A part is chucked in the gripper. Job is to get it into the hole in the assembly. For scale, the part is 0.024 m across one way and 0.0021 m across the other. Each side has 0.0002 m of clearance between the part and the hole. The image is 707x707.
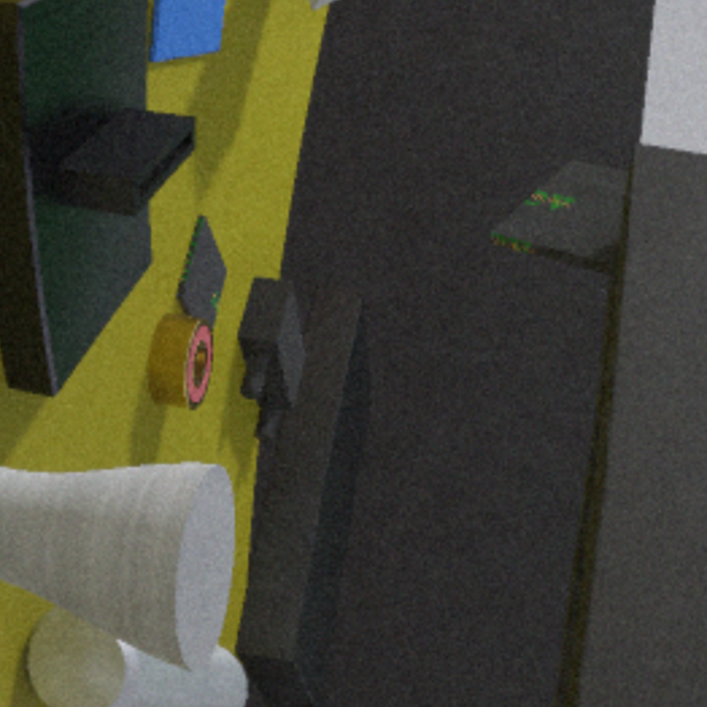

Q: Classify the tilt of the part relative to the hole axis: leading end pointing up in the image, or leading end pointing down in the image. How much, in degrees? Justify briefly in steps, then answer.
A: Leading end at (533, 199)
10 mm back along its center line: (586, 212)
If it were straight, that would be at (594, 207)
The difference has a component of 5.9 px down in the image
At about 6.3 px/mm, that's 5.9 / 6.3 = 0.9 mm
Its back end leans asin(0.9 / 10) = 5° that way, so its leading end points up in the image
Answer: 5° up
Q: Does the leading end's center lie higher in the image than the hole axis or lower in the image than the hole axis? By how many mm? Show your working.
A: Leading end at (533, 199), hole at (166, 163)
Gap along the axis ≈ 61.6 mm
Pushed straight in, it lands at (168, 151)
Its miss has a component of 12.1 px up in the image
Scale that way ≈ 6.11 px/mm
Offset = 12.1 / 6.11 = 2.0 mm
Answer: 2.0 mm higher
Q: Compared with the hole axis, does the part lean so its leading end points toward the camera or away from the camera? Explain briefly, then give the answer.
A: If it were straight, the part would be seen about 91° from end-on
It's seen about 59° from end-on
Its back end leans 91 - 59 = 32° toward the camera, so its leading end points away from the camera
Answer: Away
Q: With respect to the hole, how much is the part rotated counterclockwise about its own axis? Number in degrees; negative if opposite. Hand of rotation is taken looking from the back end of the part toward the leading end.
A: 11
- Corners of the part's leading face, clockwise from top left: (490, 232), (570, 159), (571, 170), (492, 243)
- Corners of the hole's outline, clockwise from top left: (191, 130), (191, 143), (139, 200), (138, 185)
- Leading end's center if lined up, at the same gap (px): (531, 211)
